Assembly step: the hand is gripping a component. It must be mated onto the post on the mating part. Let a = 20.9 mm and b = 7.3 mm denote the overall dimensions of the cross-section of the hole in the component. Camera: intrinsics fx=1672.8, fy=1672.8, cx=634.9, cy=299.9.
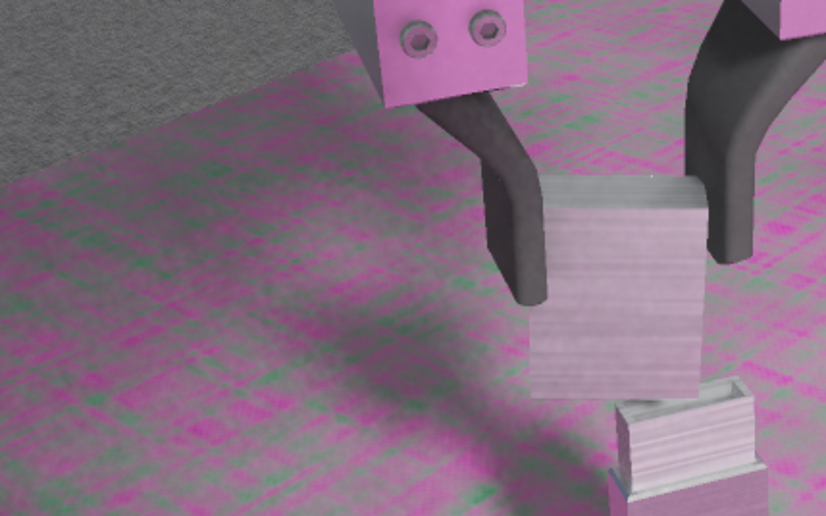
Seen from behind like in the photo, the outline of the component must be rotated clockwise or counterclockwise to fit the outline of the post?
counterclockwise

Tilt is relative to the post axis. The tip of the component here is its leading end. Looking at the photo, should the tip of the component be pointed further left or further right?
It should be pointed further right.

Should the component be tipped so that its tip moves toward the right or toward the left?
Its tip should move toward the right.

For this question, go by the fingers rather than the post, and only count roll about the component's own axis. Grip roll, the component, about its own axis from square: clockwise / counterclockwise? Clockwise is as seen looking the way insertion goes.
Clockwise

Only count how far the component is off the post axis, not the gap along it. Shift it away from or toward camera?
Away

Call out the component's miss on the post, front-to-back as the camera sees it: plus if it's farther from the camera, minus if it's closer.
-6.5 mm
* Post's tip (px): (684, 399)
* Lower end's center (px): (613, 380)
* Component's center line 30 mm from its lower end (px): (617, 195)
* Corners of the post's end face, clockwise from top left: (614, 403), (737, 374), (753, 395), (628, 424)
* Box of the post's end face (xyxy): [614, 374, 753, 424]
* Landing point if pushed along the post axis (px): (616, 426)
